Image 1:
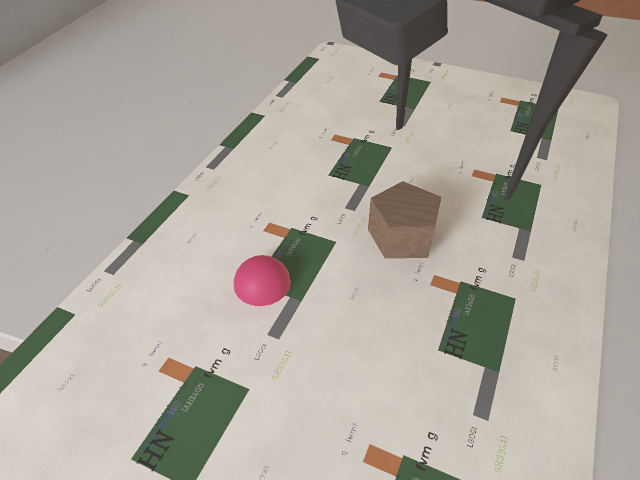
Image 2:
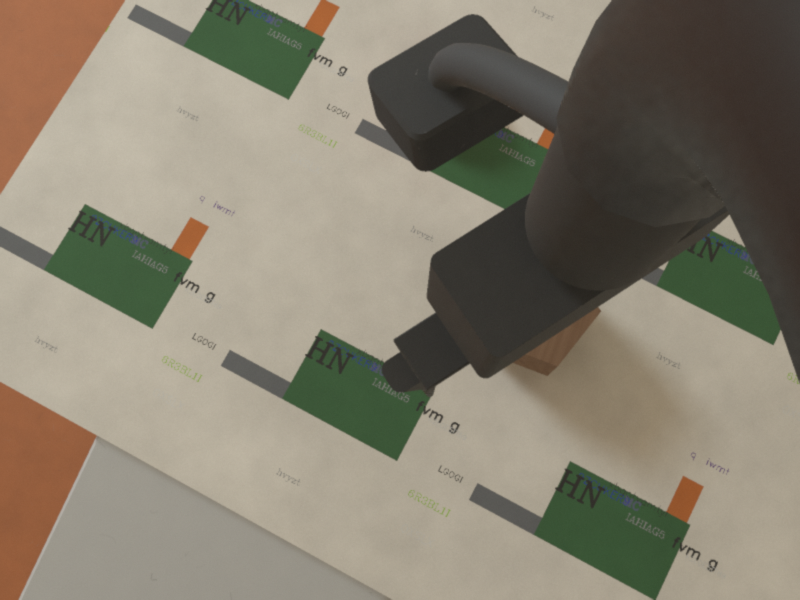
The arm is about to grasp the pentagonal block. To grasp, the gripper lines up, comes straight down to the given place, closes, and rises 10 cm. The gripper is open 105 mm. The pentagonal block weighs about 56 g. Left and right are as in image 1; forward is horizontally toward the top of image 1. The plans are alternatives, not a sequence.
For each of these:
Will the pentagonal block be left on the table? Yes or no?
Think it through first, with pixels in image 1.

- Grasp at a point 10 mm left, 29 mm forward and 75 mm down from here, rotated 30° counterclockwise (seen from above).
Open fingertips: (361, 194) and (475, 225)
Their height above the table: 19 mm
Way in: clear.
The fingers overlap it by 19 mm from their tips.
Width at the pads: 44 mm
Once gripped, the pads press on it about 20° from head-on.
Weight: about 56 g
Center of mass: (405, 221), 19 mm horizontally from the middle of where it's gripped
The pads can hold that.
Answer: No

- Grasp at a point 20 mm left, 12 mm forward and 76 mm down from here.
Open fingertips: (368, 192) and (453, 259)
Their height above the table: 19 mm
Way in: clear.
The fingers overlap it by 19 mm from their tips.
Width at the pads: 57 mm
Once gripped, the pads press on it head-on.
Weight: about 56 g
Center of mass: (405, 221), 4 mm horizontally from the middle of where it's gripped
The pads can hold that.
Answer: No

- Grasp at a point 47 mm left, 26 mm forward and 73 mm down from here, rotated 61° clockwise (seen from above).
Open fingertips: (353, 250) and (394, 176)
Their height above the table: 21 mm
Way in: clear.
The fingers overlap it by 17 mm from their tips.
They meet a corner or a slope.
That's too steep for friction to hold.
Answer: Yes

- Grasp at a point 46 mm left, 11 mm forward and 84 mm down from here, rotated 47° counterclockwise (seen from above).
Open fingertips: (317, 226) and (437, 234)
Their height above the table: 11 mm
Way in: clear.
The fingers overlap it by 27 mm from their tips.
Width at the pads: 50 mm
Once gripped, the pads press on it about 20° from head-on.
Weight: about 56 g
Center of mass: (405, 221), 5 mm horizontally from the middle of where it's gripped
The pads can hold that.
Answer: No

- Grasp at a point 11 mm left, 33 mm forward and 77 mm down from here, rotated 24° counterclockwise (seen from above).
Open fingertips: (362, 190) and (472, 227)
Their height above the table: 18 mm
Way in: clear.
The fingers overlap it by 20 mm from their tips.
Width at the pads: 41 mm
Once gripped, the pads press on it about 20° from head-on.
Weight: about 56 g
Center of mass: (405, 221), 23 mm horizontally from the middle of where it's gripped
The pads can hold that.
Answer: No

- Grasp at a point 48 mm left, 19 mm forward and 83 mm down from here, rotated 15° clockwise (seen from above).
Open fingertips: (350, 188) and (401, 265)
Their height above the table: 11 mm
Way in: clear.
The fingers overlap it by 27 mm from their tips.
They meet a corner or a slope.
That's too steep for friction to hold.
Answer: Yes
